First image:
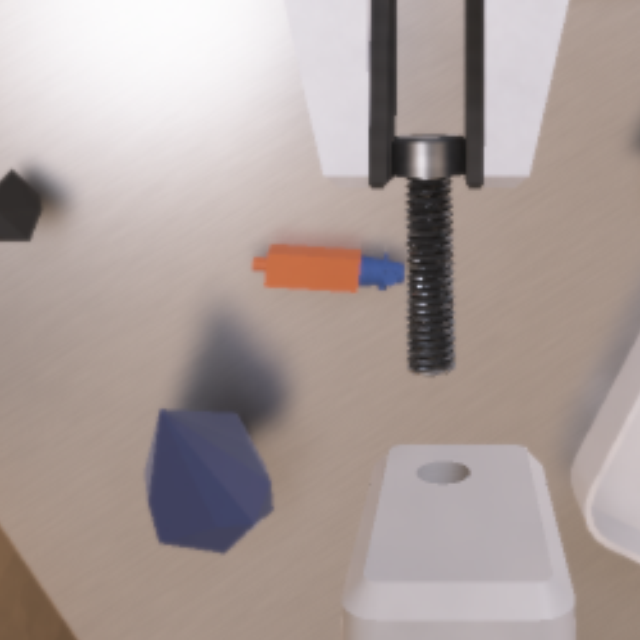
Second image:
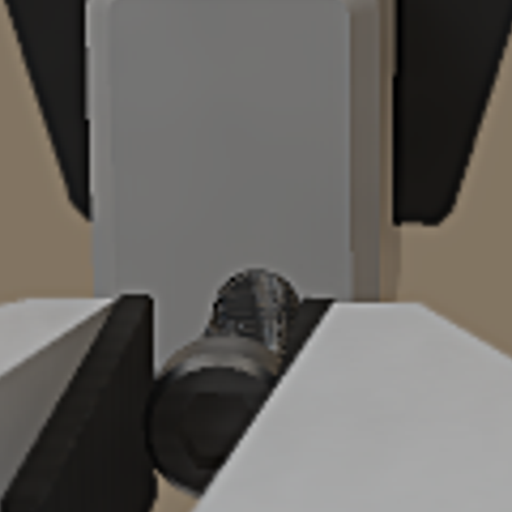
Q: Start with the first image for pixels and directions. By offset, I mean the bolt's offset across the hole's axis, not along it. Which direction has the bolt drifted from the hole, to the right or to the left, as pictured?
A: It has drifted to the left.
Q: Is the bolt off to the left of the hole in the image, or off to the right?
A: It's off to the left.
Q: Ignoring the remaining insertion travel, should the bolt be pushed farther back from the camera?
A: Yes.
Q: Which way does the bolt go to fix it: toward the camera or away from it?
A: Away from the camera, 3.3 mm.
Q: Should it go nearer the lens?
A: No
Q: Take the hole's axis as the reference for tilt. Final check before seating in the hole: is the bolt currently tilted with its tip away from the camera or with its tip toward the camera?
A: It is tilted with its tip 2° away from the camera.
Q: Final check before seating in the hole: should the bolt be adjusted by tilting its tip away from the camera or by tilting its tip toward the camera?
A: It should be adjusted by tilting its tip 2° toward the camera.
